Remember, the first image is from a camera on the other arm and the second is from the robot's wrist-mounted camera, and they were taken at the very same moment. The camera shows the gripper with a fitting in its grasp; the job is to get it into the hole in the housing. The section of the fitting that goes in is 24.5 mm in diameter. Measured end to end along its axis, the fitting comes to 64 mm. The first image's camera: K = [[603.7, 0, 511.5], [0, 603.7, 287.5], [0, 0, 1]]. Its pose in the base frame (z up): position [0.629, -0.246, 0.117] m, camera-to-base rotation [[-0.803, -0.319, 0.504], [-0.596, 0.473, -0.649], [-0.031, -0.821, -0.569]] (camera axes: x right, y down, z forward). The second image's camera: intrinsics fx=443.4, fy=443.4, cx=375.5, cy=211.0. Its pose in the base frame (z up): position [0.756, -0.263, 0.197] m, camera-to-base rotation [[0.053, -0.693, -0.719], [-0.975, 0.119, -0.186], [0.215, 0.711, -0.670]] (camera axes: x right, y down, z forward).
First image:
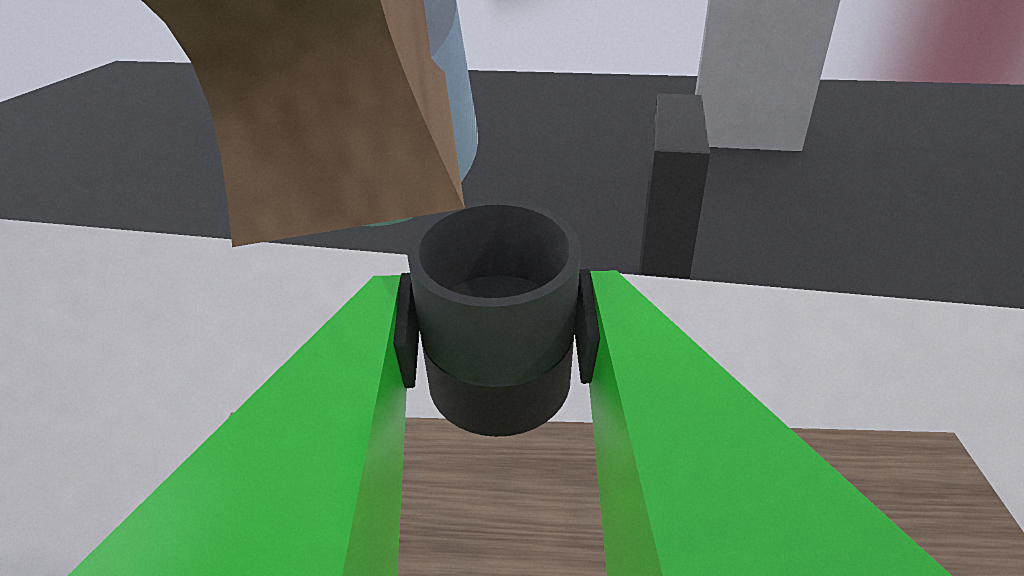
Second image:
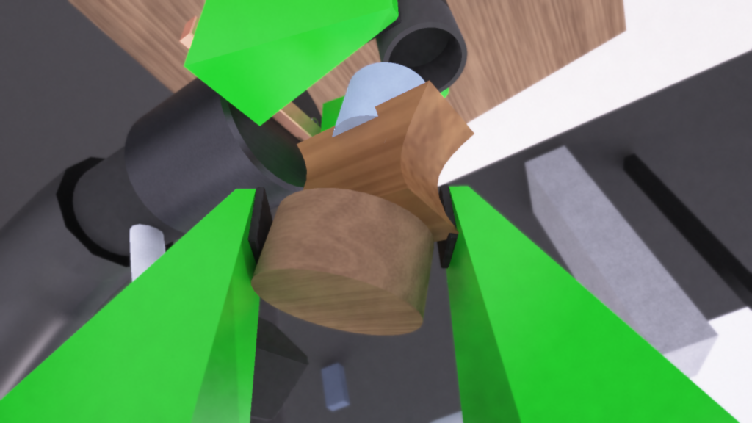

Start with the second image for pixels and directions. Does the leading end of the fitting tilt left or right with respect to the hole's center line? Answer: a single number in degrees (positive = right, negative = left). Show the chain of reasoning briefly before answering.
Leading end at x=390, y=94
50 mm back along its center line: x=351, y=248
If it were straight, that would be at x=422, y=234
The difference has a component of 74.8 px left
At about 4.37 px/mm, that's 74.8 / 4.37 = 17.1 mm
Its back end leans asin(17.1 / 50) = 20° that way, so its leading end points right
So: 20

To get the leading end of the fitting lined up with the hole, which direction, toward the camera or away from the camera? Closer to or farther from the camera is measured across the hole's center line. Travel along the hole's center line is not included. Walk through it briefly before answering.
The second image: leading end at x=390, y=94, hole at x=425, y=62
The first image: leading end at x=384, y=150, hole at x=494, y=247
Let g be the gap along the axis, d the offset away from the second image's camera, and s the offset to the right in the second image
s ≈ -13.0 mm
In the second image it looks 4.7 mm out along the axis: 0.58 g + 0.81 d + 0.06 s = 4.7
In the first image it looks 12.8 mm out along the axis: 0.79 g - 0.19 d + 0.58 s = 12.8
Solving: g = 23.4 mm, d = -10.0 mm
So: Away

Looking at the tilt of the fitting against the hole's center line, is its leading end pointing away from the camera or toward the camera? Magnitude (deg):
Toward, 2°
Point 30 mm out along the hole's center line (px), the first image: x=486, y=67
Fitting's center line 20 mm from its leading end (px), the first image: x=333, y=14
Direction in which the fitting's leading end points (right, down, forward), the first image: [0.07, 0.47, 0.88]
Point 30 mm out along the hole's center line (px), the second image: x=444, y=121
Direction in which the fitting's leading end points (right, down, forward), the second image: [0.20, -0.84, 0.50]
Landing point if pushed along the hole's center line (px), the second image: x=379, y=50
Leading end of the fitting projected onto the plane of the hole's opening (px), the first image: x=407, y=287

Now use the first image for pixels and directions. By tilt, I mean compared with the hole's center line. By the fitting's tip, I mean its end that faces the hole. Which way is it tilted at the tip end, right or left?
right

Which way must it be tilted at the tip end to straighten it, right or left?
left

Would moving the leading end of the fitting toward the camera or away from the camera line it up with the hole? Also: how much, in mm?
Away, 7.9 mm

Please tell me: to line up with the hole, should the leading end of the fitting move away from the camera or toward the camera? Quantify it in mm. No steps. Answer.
Away, 7.9 mm
